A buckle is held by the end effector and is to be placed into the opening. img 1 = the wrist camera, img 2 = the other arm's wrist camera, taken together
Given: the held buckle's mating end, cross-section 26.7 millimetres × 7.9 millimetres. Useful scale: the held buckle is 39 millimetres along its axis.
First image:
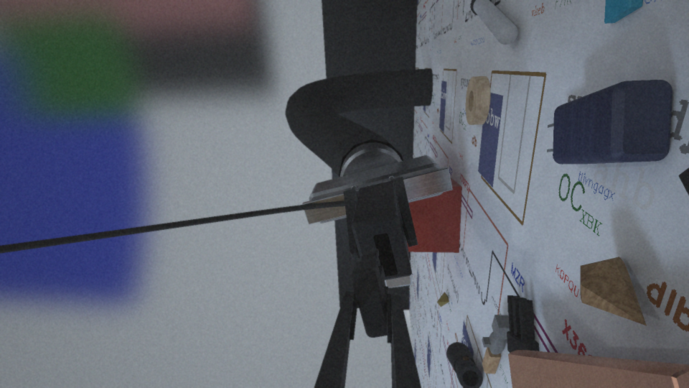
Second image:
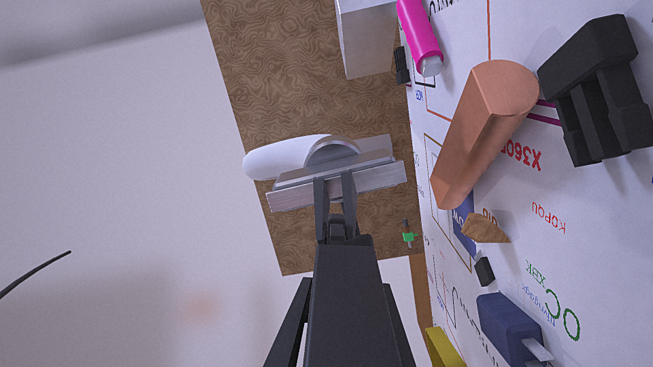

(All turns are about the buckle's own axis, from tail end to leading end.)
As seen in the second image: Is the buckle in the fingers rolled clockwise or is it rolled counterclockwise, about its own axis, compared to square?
Clockwise

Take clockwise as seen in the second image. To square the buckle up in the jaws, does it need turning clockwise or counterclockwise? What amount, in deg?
17 deg counterclockwise

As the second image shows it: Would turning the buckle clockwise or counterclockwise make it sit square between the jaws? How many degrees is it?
17 deg counterclockwise

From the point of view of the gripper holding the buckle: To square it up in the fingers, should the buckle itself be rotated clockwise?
Yes
